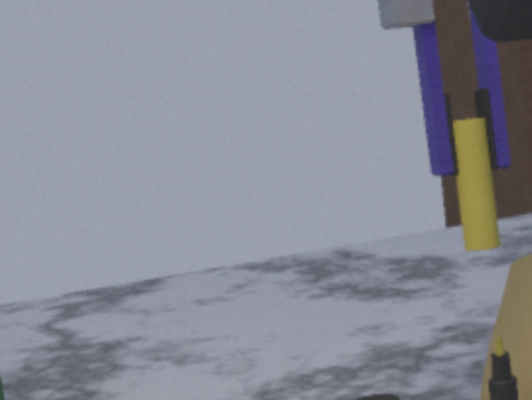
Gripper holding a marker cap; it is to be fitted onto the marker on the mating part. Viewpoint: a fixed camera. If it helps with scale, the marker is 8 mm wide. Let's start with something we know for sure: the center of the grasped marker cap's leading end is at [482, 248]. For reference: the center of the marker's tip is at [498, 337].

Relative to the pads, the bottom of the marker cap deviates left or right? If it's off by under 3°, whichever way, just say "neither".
neither
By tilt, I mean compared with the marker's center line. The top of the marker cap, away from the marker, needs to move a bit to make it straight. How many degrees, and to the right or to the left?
2° to the right
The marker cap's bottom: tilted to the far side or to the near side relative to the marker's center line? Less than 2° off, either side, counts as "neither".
near side
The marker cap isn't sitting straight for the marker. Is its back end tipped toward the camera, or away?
Away
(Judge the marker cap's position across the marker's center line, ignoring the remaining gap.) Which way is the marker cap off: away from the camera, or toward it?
toward
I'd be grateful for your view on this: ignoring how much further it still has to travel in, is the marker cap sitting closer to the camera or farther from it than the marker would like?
closer
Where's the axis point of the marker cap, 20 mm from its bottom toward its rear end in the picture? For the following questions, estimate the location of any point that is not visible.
[476, 195]
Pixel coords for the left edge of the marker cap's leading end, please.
[465, 251]
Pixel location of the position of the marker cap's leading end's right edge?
[500, 246]
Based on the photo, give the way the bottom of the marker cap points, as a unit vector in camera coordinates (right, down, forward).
[0.12, 0.99, 0.12]
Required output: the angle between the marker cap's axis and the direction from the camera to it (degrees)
85
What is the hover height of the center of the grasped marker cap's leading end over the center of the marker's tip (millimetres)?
41.3
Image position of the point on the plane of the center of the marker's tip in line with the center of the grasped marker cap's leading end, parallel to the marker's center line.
[492, 355]
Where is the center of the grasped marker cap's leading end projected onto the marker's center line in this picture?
[489, 235]
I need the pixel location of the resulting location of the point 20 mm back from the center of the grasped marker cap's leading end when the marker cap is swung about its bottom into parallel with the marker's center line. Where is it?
[478, 196]
